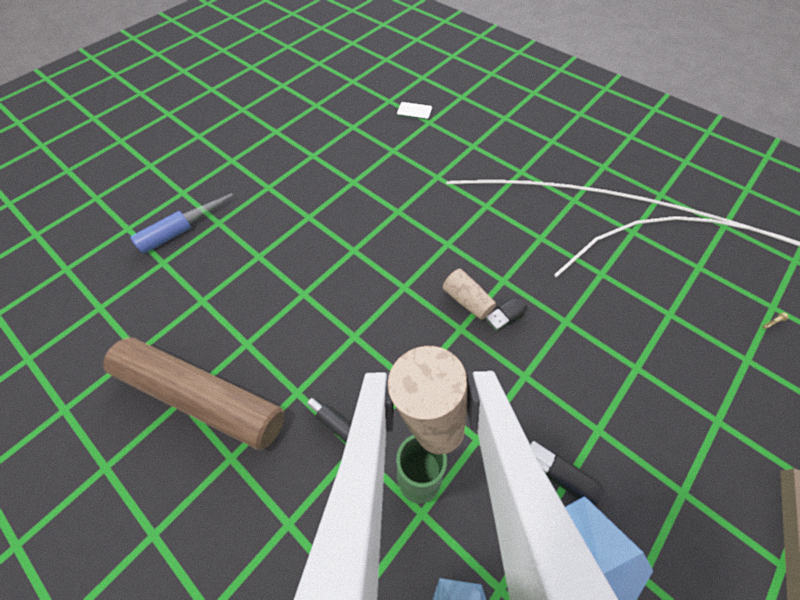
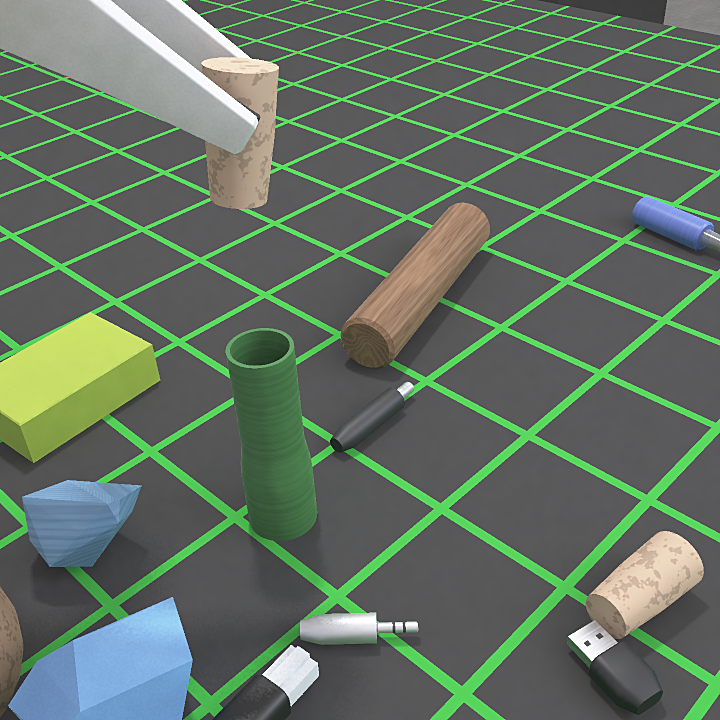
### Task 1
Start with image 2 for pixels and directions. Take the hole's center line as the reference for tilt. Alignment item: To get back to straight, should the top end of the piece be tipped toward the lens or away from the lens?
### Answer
The top end should be tipped 7° toward the lens.
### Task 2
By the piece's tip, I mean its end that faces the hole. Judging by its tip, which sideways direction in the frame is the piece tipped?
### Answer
Left
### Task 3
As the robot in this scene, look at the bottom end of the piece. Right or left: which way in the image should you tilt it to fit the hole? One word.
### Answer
right
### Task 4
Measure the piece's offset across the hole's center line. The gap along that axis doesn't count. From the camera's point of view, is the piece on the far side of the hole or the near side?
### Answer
The near side
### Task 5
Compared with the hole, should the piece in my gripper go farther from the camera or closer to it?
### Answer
It should go farther from the camera.
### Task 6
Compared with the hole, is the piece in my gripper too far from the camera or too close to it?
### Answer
It's too close to the camera.
